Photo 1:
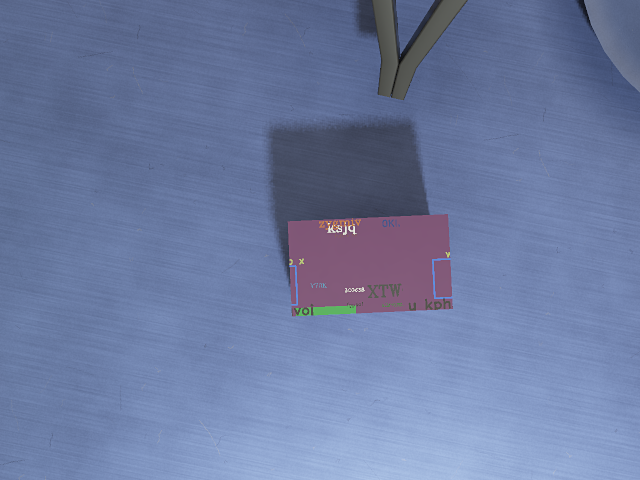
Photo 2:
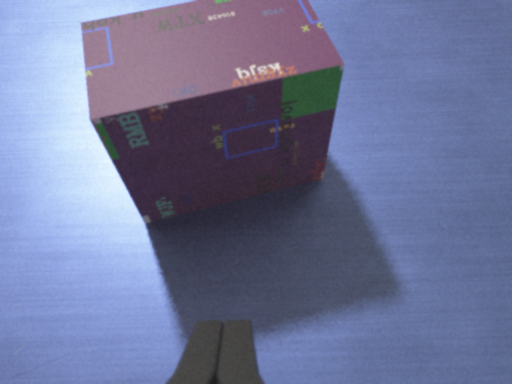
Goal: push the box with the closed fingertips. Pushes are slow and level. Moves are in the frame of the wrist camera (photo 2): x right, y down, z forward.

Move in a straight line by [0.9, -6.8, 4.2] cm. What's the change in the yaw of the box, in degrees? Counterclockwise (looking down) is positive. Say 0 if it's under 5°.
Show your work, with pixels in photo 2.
The push goes from [224, 340] to [259, 93].
In photo 2, it goes mostly up.
The center of mass is at [216, 109]. Projected to the push's height, it's at [212, 89].
The push's line passes right of the center of mass.
Pushing up, right of the center of mass, turns it counterclockwise.
Answer: 22

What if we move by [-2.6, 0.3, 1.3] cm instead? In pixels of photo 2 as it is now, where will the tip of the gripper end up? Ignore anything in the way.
[130, 333]
